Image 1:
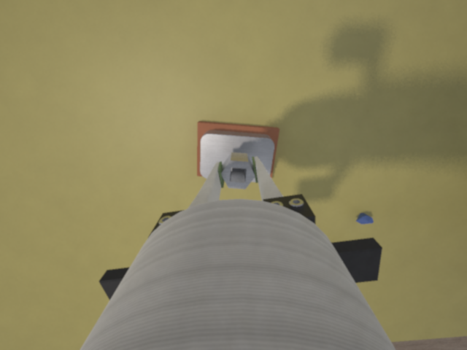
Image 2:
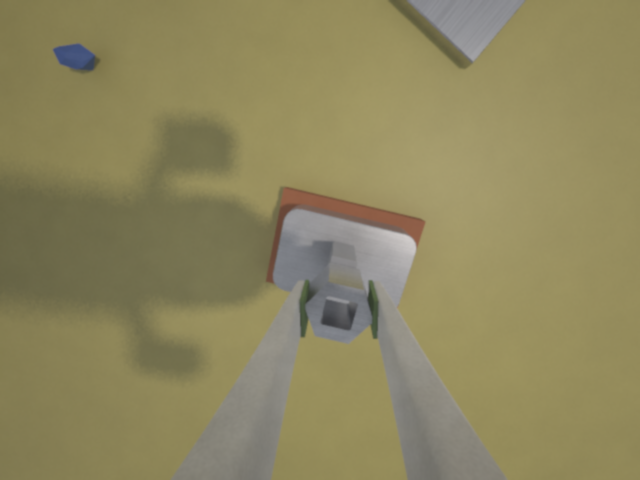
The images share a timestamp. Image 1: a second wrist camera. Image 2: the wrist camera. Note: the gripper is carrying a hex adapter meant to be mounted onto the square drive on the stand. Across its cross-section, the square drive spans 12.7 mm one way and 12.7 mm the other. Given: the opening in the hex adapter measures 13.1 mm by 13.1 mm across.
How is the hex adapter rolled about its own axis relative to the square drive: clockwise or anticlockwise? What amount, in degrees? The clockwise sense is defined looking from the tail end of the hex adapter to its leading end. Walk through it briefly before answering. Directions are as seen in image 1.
Across its leading end, its midline runs from (223, 164) to (252, 166)
Matched to the square drive, that would run from (223, 164) to (252, 166)
So it's rolled about 0°
Answer: 0°

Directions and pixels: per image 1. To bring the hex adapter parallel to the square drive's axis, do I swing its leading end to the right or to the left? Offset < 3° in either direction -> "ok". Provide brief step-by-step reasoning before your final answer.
Leading end at (238, 165)
20 mm back along its center line: (238, 174)
If it were straight, that would be at (238, 173)
The difference has a component of 0.1 px to the left
At about 1.18 px/mm, that's 0.1 / 1.18 = 0.1 mm
Its tail end leans asin(0.1 / 20) = 0° that way
Answer: ok

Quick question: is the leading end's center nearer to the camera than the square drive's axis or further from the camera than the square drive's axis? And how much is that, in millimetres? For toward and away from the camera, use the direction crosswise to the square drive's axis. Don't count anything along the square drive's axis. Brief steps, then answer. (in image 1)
Image 1: leading end at (238, 165), square drive at (238, 174)
Image 2: leading end at (338, 289), square drive at (341, 270)
Let g be the gap along the axis, d the offset away from image 1's camera, and s the offset to the right in image 1
s ≈ 0.0 mm
In image 1 it looks -8.6 mm out along the axis: 0.4 g + 0.91 d = -8.6
In image 2 it looks 8.9 mm out along the axis: 0.37 g - 0.92 d - 0.16 s = 8.9
Solving: g = 0.3 mm, d = -9.6 mm
Answer: nearer, 9.6 mm
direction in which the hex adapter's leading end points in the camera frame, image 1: [0.00, -0.37, 0.93]
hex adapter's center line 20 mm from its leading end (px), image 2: (338, 310)
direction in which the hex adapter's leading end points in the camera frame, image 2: [0.04, -0.23, 0.97]
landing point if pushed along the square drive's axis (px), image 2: (338, 288)
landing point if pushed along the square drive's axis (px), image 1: (238, 165)
